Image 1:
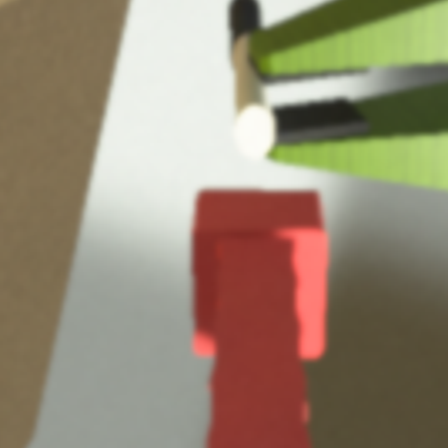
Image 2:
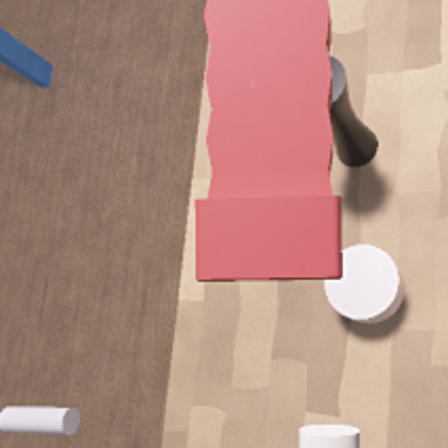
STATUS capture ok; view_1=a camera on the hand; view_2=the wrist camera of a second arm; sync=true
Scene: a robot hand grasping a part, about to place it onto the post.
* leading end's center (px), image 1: x=257, y=249
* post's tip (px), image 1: x=254, y=132
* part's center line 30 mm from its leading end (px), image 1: x=257, y=388
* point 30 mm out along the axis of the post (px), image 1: x=262, y=222
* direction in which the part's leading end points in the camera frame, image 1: [0.06, -0.44, 0.90]
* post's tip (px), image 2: x=329, y=430
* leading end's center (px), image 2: x=275, y=280
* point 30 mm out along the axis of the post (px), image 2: x=331, y=233
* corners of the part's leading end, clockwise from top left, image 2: x=193, y=281, x=342, y=278, x=342, y=279, x=220, y=281
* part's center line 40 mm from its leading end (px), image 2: x=271, y=23
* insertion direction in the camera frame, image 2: [-0.01, 1.00, 0.01]
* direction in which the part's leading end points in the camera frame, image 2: [0.02, 1.00, -0.03]
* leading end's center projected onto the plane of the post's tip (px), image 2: x=274, y=428
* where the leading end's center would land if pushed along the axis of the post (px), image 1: x=252, y=178
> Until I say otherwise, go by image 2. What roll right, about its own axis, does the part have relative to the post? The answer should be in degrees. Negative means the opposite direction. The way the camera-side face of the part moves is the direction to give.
0
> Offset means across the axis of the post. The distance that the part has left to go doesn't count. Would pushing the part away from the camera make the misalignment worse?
Yes
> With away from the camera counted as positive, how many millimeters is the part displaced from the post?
0.9 mm
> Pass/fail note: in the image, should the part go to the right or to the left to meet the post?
To the right
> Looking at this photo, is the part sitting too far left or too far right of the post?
It's sitting too far left.
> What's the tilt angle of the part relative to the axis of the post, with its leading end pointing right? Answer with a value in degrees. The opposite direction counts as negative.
+1
